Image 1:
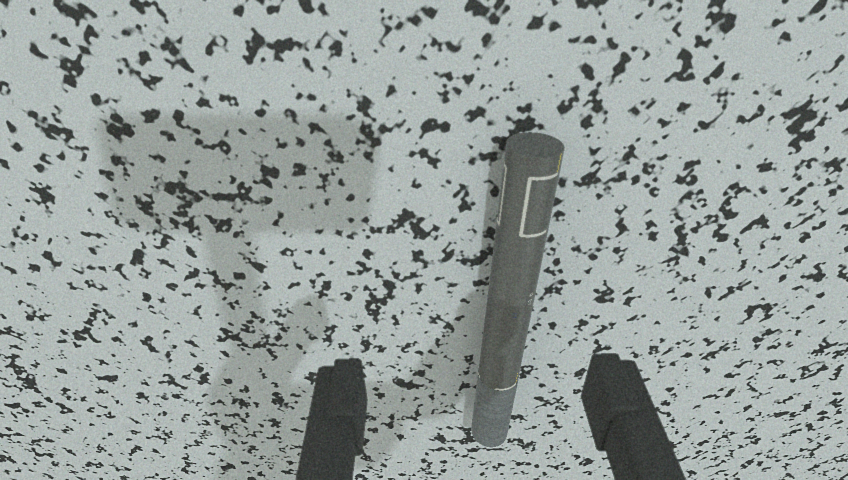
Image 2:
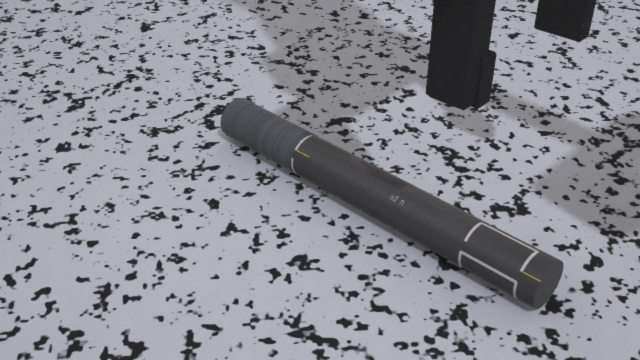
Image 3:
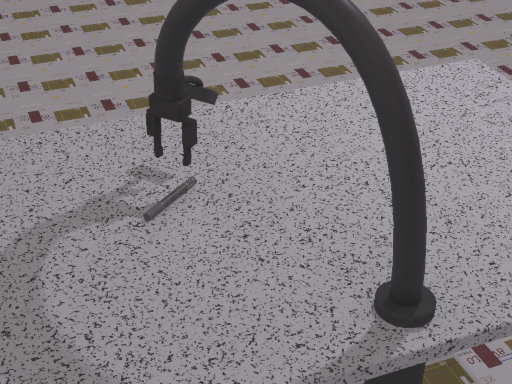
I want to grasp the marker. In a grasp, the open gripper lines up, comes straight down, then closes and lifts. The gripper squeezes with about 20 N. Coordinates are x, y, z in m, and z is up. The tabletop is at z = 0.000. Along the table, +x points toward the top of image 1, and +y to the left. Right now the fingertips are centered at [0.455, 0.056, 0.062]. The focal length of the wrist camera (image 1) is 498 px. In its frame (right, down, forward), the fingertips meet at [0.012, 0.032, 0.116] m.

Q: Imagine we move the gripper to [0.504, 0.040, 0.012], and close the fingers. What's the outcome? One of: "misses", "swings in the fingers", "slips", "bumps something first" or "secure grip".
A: misses

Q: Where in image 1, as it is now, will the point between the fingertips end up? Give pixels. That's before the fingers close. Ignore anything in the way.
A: [533, 92]

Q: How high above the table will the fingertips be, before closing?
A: 0.012 m

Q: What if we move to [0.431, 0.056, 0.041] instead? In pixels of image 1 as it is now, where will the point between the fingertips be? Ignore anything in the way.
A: [463, 372]

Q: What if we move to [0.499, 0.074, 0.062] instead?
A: [388, 219]
